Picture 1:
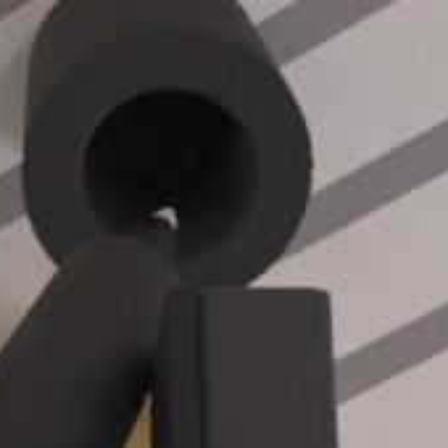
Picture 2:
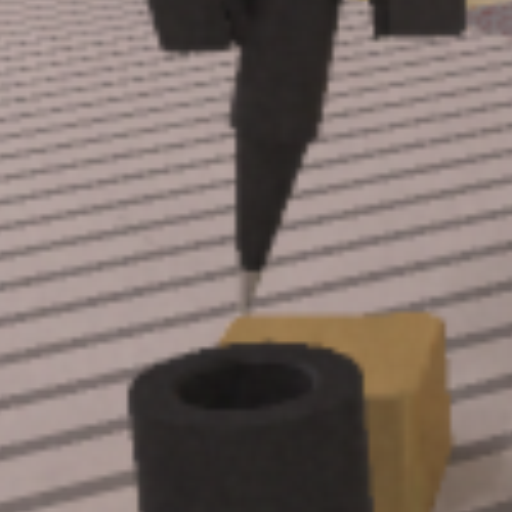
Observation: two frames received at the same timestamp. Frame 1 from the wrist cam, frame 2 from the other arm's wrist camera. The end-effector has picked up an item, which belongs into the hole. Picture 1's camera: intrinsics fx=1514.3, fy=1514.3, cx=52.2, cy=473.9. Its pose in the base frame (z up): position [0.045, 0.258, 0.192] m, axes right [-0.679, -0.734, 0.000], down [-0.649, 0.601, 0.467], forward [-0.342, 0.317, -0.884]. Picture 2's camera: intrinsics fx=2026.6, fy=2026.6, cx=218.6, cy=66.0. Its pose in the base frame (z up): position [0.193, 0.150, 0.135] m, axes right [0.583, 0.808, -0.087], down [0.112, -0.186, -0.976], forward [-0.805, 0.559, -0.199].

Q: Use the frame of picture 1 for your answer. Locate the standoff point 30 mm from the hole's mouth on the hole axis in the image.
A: (192, 288)
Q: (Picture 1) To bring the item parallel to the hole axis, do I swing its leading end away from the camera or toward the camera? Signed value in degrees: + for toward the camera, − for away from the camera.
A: 4
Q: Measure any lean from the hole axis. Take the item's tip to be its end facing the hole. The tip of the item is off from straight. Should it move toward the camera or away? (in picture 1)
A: toward
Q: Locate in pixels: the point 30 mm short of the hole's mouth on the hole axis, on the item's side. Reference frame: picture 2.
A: (222, 135)
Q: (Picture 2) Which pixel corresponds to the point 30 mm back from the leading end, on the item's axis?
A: (283, 67)
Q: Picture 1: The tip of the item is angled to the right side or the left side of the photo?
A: It is angled to the right side.
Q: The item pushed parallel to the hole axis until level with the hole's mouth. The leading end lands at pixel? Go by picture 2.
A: (248, 379)
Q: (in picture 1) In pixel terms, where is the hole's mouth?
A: (167, 176)
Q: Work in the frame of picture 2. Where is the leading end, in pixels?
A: (242, 312)
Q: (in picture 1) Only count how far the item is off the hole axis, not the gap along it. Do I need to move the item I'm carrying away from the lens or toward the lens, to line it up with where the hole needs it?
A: I need to move it toward the lens.
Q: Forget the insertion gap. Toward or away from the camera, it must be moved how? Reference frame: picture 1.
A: Toward the camera
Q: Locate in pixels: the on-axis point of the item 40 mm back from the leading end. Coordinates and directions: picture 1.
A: (66, 390)
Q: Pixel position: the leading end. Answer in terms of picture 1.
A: (168, 213)
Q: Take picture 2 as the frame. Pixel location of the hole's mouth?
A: (244, 382)
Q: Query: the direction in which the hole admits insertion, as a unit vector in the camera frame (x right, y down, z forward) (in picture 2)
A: [0.09, 0.98, 0.20]
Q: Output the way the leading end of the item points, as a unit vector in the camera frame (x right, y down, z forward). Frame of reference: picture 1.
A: [0.24, -0.45, 0.86]
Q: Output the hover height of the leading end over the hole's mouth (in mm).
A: 8.3 mm
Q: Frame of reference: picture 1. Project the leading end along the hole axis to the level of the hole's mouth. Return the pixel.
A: (162, 186)
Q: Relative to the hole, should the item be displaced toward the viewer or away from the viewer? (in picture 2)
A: Toward the viewer
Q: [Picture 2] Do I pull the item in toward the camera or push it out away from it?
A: Pull it in toward the camera, 0.9 mm.
